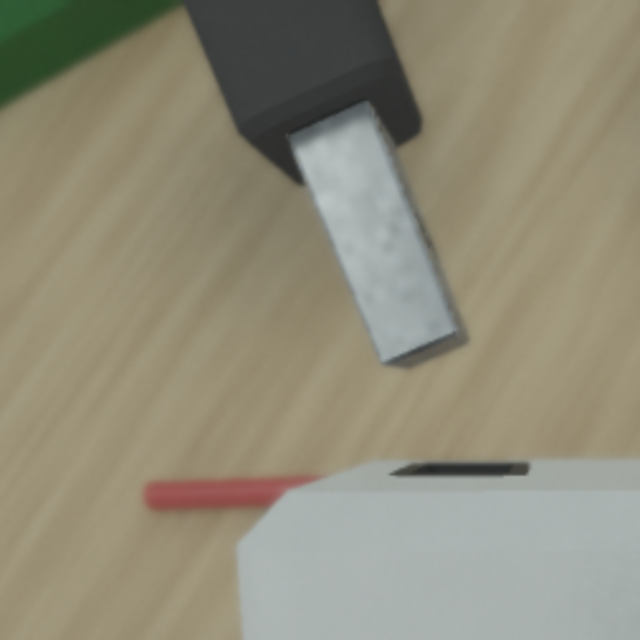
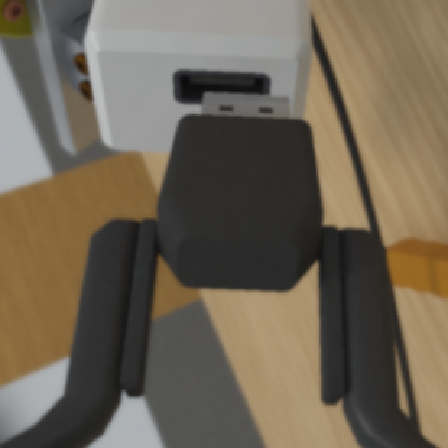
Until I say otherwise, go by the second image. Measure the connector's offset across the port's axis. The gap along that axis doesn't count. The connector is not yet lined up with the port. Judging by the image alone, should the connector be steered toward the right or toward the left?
Toward the left

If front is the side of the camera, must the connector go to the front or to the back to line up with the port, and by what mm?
To the back, 2.2 mm.

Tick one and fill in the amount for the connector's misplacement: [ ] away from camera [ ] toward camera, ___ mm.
Toward camera, 2.2 mm

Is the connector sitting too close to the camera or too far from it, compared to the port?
Too close

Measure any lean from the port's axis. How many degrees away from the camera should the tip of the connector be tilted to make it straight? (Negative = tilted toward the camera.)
-21°

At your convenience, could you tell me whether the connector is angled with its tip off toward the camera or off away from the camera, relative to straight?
Away

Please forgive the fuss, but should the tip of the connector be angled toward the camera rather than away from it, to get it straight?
Yes
